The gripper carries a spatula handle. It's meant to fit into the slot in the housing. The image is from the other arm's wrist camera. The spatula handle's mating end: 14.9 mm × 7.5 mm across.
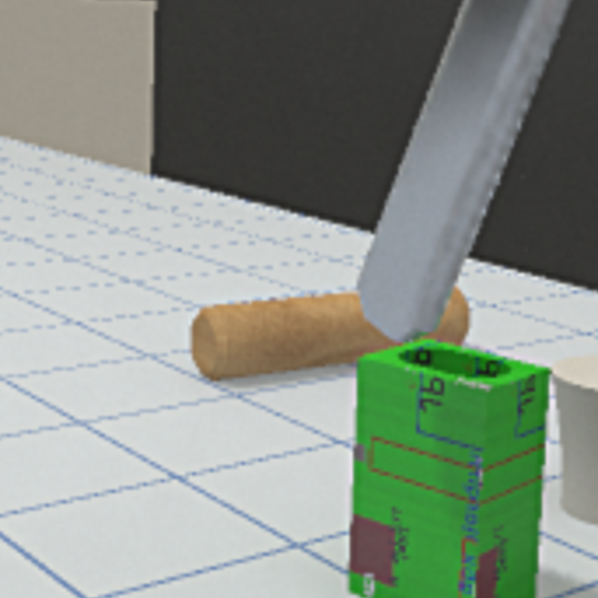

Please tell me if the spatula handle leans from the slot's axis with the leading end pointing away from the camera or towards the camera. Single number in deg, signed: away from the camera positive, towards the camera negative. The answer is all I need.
13

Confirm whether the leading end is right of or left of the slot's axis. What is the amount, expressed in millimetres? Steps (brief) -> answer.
Leading end at (388,326), slot at (454,362)
Gap along the axis ≈ 9.1 mm
Pushed straight in, it lands at (385,385)
Its miss has a component of 67.5 px left
Scale that way ≈ 6.41 px/mm
Offset = 67.5 / 6.41 = 10.5 mm
So: Left, 10.5 mm

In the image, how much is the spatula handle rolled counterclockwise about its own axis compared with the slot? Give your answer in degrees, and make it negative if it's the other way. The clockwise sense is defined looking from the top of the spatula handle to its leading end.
-3

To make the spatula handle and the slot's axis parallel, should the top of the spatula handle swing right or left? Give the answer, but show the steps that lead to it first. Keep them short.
Leading end at (388,326)
30 mm back along its center line: (458,150)
If it were straight, that would be at (397,127)
The difference has a component of 61.5 px right
At about 6.92 px/mm, that's 61.5 / 6.92 = 8.9 mm
Its top leans asin(8.9 / 30) = 17° that way, so its leading end points left
So: Left

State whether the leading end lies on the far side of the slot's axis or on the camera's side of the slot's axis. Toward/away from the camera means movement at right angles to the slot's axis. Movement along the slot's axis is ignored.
Camera's side

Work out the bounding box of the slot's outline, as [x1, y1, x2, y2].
[397, 348, 511, 377]

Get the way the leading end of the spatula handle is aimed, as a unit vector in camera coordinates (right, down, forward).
[-0.33, 0.87, 0.36]

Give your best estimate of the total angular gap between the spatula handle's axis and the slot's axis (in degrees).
22°
